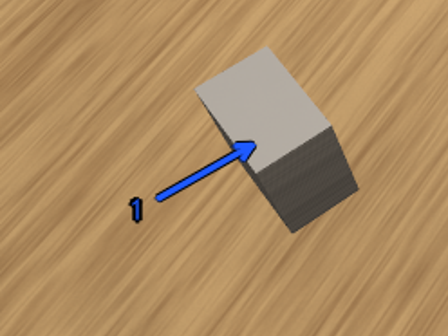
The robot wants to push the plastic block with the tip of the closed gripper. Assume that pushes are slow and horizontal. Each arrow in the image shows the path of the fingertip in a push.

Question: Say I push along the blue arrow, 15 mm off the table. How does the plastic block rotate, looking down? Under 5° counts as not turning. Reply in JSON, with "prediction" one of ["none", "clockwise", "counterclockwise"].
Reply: {"prediction": "clockwise"}
